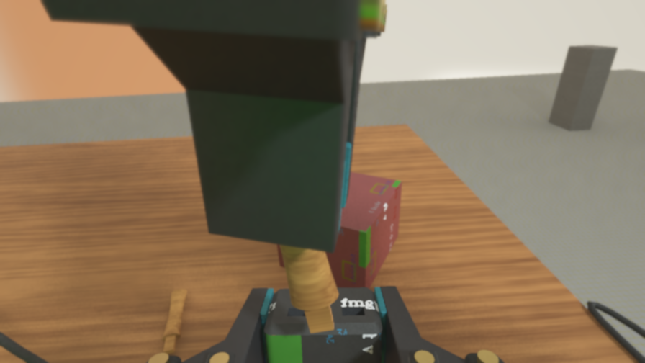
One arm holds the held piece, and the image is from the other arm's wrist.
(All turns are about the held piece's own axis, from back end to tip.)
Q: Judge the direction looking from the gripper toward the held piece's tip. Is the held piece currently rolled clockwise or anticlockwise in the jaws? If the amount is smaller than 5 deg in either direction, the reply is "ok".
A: anticlockwise

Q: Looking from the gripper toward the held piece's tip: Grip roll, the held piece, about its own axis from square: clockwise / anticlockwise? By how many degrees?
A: 12 deg anticlockwise
